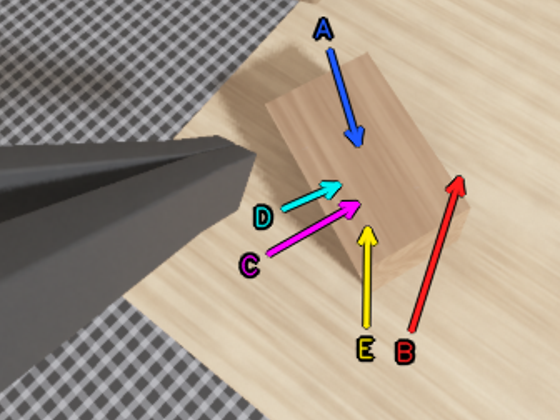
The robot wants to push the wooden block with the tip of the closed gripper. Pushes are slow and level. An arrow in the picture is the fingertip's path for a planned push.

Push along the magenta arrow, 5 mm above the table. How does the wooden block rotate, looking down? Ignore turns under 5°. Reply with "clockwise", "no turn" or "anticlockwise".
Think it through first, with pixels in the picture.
The push goes from (269, 253) to (356, 204).
In the picture, it goes mostly right.
The center of mass is at (369, 178). Projected to the push's height, it's at (373, 194).
The push's line passes through the center of mass.
Pushing right, through the center of mass, slides it with almost no turn.
Answer: no turn
